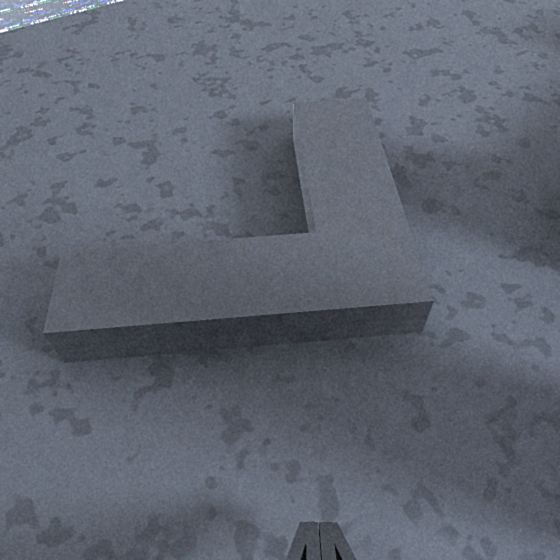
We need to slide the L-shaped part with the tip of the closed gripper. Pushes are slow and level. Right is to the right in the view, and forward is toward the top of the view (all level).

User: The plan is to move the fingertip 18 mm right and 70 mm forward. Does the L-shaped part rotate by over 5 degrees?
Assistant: Yes
